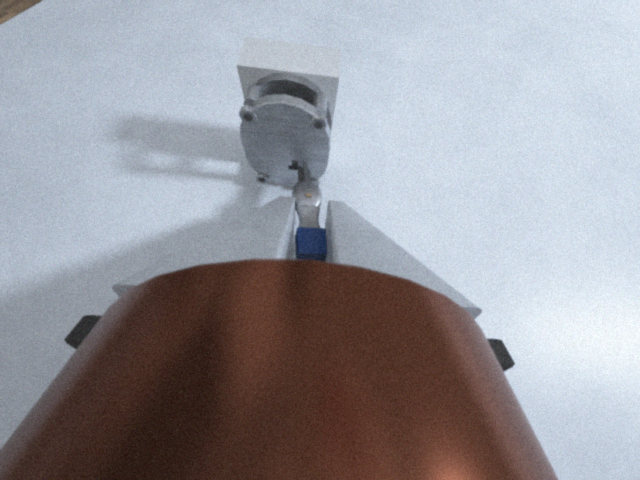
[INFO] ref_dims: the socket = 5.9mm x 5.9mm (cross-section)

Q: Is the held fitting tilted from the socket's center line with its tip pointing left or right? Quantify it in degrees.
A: 7° left

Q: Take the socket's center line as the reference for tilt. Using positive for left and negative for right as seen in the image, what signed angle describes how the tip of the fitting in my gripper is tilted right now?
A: 7°

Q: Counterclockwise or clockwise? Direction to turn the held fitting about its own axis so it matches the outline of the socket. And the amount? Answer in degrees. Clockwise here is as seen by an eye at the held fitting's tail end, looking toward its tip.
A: Unclear from this view: probably between 8° clockwise and 20° counterclockwise. I'd look again from closer, or from another side.

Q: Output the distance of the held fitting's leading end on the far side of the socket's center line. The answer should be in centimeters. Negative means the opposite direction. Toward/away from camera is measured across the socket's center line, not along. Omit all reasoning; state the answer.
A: -0.07

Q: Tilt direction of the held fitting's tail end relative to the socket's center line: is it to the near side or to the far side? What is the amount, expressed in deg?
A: 10° to the near side

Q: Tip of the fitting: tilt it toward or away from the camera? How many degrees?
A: Toward, 10°

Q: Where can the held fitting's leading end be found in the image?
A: [304, 166]

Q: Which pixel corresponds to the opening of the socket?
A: [295, 165]

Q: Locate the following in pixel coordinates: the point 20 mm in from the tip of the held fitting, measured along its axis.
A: [307, 201]

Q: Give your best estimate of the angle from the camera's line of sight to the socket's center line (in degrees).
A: 49

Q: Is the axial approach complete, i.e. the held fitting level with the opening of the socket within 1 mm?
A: Yes

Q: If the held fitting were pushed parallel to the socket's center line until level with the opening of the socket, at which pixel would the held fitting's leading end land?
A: [304, 165]
